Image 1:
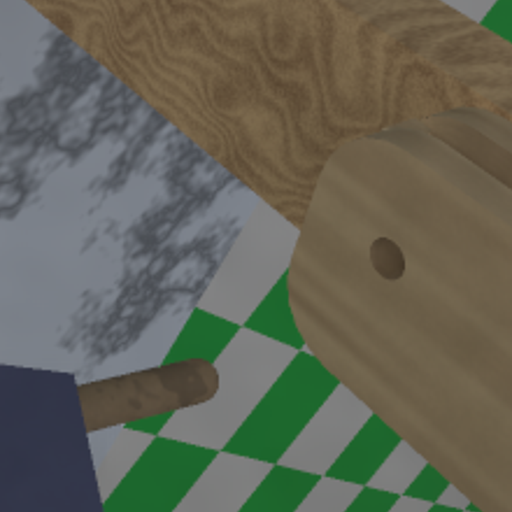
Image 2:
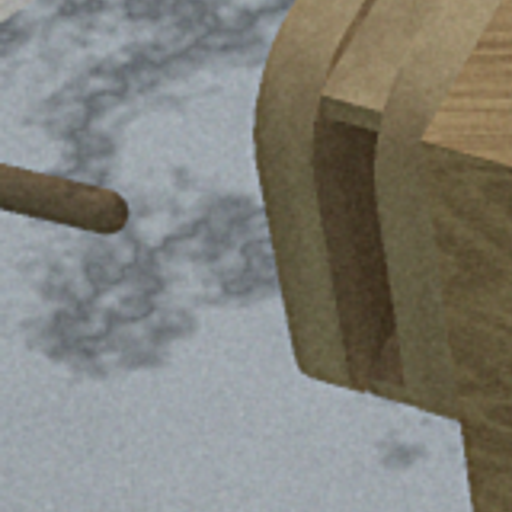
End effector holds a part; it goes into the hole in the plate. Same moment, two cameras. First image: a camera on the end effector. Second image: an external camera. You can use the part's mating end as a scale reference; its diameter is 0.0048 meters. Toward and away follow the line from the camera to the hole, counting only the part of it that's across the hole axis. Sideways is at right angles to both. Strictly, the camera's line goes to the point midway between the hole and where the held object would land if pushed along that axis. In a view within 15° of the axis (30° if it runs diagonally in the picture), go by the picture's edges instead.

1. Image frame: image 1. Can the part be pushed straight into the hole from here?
No. Swing the part's rear end 8 degrees down in the image, pivoting on its tip. Move the part 4.4 mm up in the image and 8.5 mm towards the camera. Then push it straight in.

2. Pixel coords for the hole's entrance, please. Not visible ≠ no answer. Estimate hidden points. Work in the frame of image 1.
(387, 258)

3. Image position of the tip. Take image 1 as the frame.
(214, 376)

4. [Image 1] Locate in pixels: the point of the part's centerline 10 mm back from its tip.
(139, 394)

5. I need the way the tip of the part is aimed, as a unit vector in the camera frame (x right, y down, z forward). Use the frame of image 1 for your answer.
[0.86, -0.07, 0.51]

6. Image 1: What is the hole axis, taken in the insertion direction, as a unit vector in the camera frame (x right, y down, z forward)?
[0.80, -0.17, 0.57]

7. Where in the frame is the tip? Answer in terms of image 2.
(124, 216)

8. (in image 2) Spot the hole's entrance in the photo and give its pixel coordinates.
(369, 204)

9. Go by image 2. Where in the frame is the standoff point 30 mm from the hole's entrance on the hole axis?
(108, 129)

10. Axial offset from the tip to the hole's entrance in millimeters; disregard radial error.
23.6 mm

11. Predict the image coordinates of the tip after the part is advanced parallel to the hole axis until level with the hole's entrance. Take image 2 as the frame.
(332, 276)

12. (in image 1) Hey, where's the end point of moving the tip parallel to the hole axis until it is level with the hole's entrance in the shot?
(356, 314)
